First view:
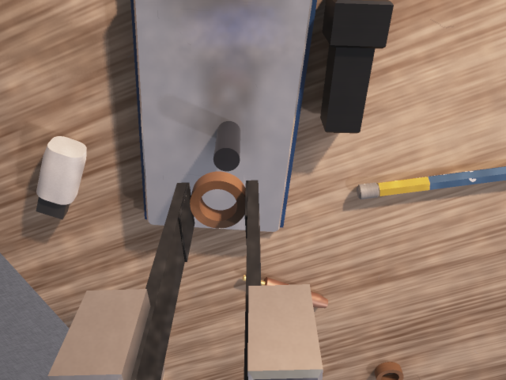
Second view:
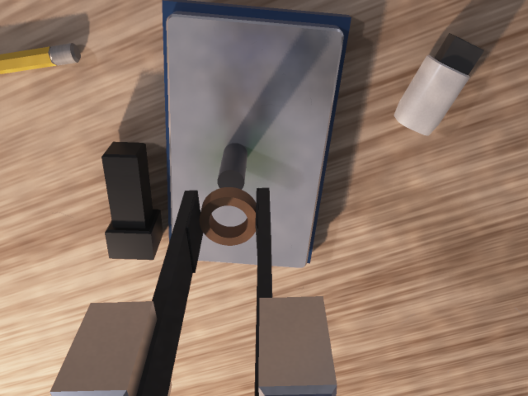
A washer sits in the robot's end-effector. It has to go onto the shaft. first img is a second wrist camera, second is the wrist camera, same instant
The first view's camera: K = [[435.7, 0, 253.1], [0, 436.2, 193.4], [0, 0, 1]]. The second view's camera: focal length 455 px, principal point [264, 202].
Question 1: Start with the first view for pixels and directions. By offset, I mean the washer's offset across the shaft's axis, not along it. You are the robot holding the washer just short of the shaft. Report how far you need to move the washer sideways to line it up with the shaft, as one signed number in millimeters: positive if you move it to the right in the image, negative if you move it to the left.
+1.3 mm

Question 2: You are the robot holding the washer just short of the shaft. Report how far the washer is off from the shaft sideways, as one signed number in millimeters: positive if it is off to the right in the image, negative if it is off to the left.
-1.3 mm

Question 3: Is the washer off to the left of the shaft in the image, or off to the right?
It's off to the left.

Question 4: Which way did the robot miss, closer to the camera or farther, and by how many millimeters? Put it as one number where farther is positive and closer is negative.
+1.5 mm
